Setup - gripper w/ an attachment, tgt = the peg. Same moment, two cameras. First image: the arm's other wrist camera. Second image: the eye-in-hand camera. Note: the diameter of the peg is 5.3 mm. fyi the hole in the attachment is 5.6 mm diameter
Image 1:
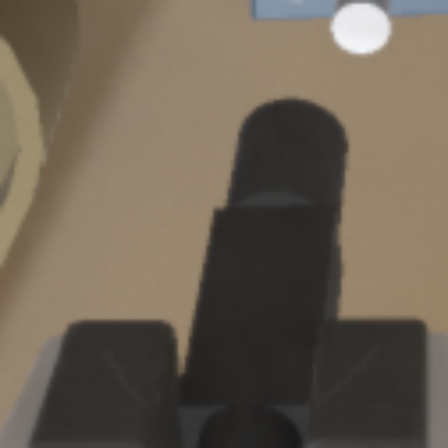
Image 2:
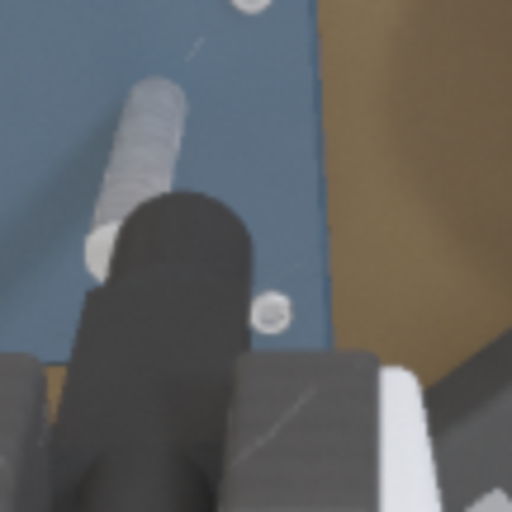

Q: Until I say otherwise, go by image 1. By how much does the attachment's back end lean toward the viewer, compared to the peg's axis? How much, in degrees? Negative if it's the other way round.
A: -4
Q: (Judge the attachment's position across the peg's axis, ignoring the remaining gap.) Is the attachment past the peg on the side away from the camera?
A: Yes
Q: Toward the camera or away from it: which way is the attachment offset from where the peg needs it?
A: Away
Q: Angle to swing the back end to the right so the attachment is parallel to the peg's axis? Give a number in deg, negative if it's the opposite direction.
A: 1
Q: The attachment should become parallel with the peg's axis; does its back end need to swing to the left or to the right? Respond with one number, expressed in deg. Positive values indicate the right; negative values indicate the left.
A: 1
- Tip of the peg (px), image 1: [361, 28]
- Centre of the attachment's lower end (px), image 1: [293, 141]
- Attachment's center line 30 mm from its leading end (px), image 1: [260, 372]
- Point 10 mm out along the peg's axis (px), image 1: [357, 83]
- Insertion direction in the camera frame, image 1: [0.01, -0.55, 0.83]
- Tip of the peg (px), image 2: [119, 255]
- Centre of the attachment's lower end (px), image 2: [183, 255]
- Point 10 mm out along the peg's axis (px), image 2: [105, 313]
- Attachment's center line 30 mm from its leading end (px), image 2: [153, 444]
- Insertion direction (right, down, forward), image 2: [0.01, -0.38, 0.93]
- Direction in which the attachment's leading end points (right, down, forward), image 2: [-0.01, -0.32, 0.95]
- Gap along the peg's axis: 11.4 mm
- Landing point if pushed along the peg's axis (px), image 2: [195, 191]
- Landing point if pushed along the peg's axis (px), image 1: [301, 76]
